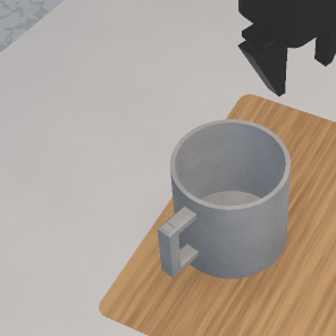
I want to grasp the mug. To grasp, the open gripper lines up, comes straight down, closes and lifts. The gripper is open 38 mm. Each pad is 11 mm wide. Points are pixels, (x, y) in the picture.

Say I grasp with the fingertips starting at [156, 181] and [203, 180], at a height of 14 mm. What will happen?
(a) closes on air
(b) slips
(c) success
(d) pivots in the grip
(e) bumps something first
e
